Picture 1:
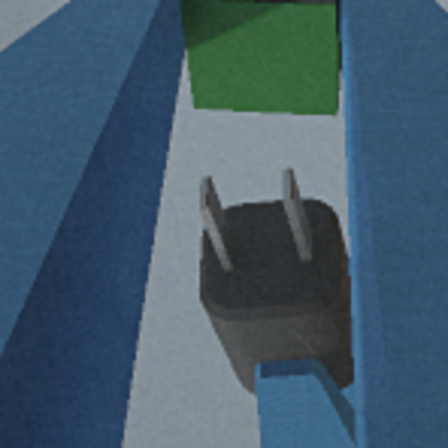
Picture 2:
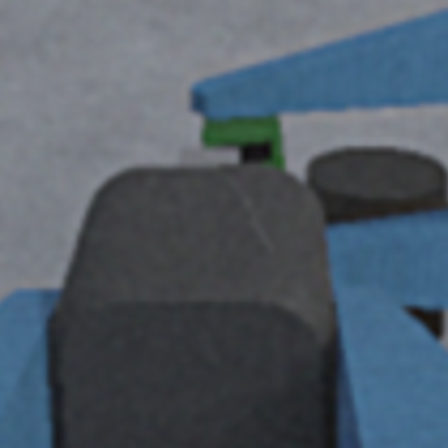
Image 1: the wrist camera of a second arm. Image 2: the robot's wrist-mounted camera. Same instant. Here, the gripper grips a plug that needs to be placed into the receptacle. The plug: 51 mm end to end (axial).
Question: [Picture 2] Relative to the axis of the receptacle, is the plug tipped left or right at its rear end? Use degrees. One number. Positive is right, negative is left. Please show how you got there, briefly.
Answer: Tip at (211, 209)
50 mm back along its center line: (193, 413)
If it were straight, that would be at (206, 336)
The difference has a component of 13.5 px left
At about 12.4 px/mm, that's 13.5 / 12.4 = 1.1 mm
Its rear end leans asin(1.1 / 50) = 1° that way, so its tip points right
Answer: -1

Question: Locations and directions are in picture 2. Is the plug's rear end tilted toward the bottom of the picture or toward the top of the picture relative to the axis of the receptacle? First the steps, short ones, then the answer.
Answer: Tip at (211, 209)
50 mm back along its center line: (193, 413)
If it were straight, that would be at (206, 336)
The difference has a component of 78.9 px toward the bottom of the picture
At about 11.79 px/mm, that's 78.9 / 11.79 = 6.7 mm
Its rear end leans asin(6.7 / 50) = 8° that way, so its tip points toward the top of the picture
Answer: Down

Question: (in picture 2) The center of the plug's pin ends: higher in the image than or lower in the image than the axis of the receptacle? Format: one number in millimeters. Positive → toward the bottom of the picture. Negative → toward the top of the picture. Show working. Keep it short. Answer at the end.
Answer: Tip at (211, 209), receptacle at (249, 202)
Gap along the axis ≈ 27.8 mm
Pushed straight in, it lands at (213, 165)
Its miss has a component of 37.7 px toward the top of the picture
Scale that way ≈ 7.67 px/mm
Offset = 37.7 / 7.67 = 4.9 mm
Answer: -4.9

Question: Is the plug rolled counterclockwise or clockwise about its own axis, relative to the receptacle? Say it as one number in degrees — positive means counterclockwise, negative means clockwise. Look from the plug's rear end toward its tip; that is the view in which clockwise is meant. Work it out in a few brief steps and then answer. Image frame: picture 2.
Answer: Across its tip, its midline runs from (183, 209) to (239, 209)
Matched to the receptacle, that would run from (183, 211) to (239, 206)
So it's rolled about 6° clockwise
Answer: -6

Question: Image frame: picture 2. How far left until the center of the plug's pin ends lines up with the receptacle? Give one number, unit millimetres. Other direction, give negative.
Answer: -4.6

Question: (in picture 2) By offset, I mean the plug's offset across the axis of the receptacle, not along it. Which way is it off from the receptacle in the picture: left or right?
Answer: Left
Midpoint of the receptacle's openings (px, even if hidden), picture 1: (269, 85)
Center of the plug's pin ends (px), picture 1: (245, 187)
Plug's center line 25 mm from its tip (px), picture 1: (275, 272)
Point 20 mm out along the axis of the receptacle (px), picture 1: (276, 178)
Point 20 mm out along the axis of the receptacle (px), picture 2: (251, 236)
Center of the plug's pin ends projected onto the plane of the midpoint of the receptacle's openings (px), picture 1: (232, 61)
